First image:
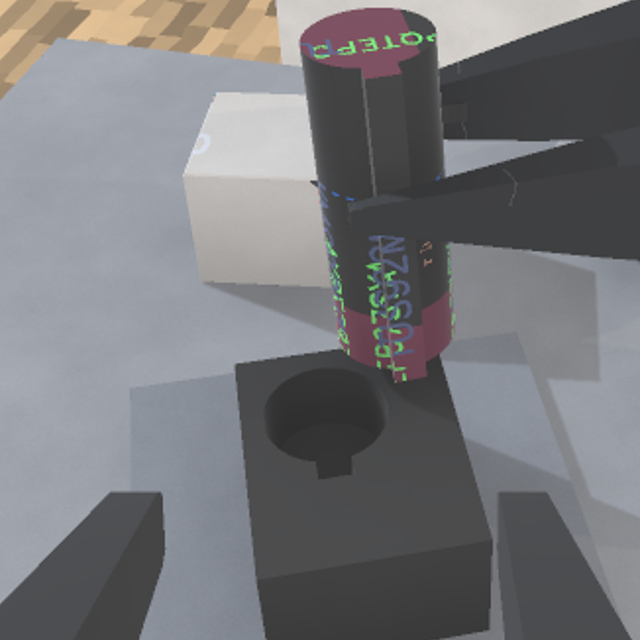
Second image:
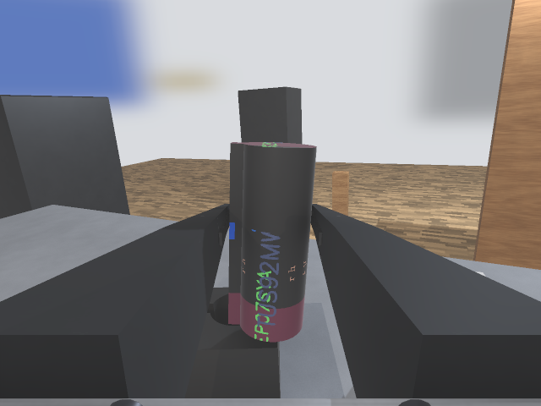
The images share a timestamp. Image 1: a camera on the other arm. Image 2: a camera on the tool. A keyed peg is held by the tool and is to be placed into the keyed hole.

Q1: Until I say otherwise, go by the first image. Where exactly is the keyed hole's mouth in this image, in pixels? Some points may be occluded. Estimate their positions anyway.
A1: (325, 412)

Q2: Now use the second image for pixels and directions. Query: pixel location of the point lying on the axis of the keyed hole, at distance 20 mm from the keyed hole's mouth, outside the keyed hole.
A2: (235, 275)

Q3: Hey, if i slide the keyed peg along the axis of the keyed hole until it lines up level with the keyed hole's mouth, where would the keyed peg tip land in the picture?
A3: (271, 332)

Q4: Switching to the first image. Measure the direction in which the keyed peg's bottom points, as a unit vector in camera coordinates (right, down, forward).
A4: [0.06, 0.83, 0.55]

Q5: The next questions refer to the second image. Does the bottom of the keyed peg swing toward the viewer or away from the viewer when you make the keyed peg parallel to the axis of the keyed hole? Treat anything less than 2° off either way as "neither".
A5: neither

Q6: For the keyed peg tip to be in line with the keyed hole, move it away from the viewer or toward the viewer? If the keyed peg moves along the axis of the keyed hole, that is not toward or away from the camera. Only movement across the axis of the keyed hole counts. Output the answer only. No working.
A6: away

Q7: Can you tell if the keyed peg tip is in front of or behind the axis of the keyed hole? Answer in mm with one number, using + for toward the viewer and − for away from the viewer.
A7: 23.8

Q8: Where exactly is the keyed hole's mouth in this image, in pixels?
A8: (238, 307)

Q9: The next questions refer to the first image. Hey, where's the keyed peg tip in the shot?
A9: (396, 329)

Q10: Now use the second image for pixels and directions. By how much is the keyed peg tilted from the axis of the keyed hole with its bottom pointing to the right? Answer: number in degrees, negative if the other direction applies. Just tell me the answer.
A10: -5.4

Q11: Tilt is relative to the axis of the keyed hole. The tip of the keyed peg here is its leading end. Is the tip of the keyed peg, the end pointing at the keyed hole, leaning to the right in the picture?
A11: No

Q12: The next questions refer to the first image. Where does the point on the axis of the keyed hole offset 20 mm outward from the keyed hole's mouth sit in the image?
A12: (320, 357)

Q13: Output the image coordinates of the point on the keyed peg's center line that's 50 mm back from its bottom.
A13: (380, 169)

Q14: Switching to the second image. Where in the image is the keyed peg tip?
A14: (270, 320)

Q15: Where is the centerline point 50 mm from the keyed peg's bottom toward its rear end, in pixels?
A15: (275, 224)

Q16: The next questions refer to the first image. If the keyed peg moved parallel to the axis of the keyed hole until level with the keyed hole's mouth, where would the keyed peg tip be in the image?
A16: (397, 348)

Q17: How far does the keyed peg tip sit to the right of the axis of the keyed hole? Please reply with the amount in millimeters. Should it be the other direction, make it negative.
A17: 19.7

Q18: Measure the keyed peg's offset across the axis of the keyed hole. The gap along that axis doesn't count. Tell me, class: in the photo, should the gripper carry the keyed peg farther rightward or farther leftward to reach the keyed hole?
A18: It should carry it farther leftward.
